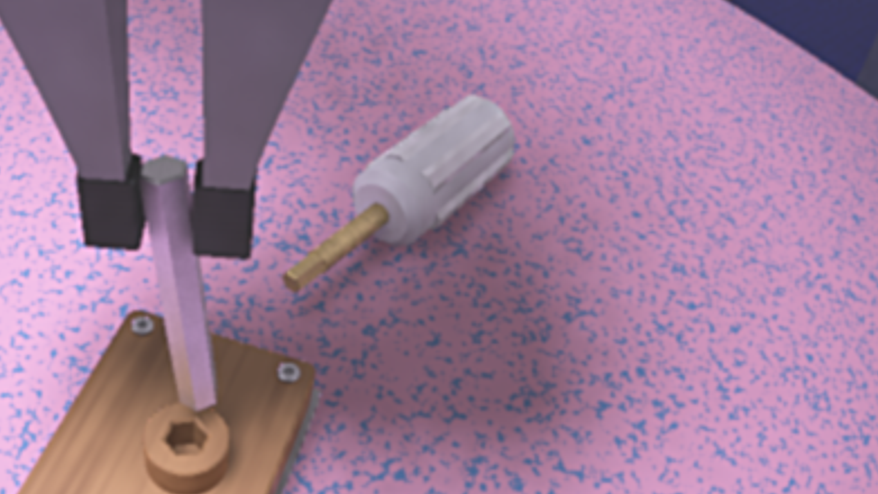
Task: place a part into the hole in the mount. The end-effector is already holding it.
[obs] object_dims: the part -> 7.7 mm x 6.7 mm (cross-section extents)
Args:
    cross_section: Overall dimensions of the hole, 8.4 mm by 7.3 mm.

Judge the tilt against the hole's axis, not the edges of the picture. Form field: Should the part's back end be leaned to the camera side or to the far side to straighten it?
The back end should be leaned 4° to the camera side.

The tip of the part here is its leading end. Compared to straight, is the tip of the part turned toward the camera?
Yes

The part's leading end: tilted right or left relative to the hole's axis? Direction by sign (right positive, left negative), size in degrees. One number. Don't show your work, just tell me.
6

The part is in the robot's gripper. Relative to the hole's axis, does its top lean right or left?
Left

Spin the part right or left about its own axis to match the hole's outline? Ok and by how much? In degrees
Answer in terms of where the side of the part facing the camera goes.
Left, 16 deg

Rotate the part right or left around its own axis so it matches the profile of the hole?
Left

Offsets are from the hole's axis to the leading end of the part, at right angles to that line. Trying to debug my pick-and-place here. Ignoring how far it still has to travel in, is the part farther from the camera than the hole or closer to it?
Farther

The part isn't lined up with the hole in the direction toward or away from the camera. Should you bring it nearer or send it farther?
Nearer

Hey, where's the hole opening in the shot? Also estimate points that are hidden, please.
[186, 436]

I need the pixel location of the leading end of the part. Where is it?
[199, 396]

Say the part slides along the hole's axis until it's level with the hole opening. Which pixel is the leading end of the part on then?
[199, 410]

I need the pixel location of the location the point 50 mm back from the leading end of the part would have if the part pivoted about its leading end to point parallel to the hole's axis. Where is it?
[200, 198]
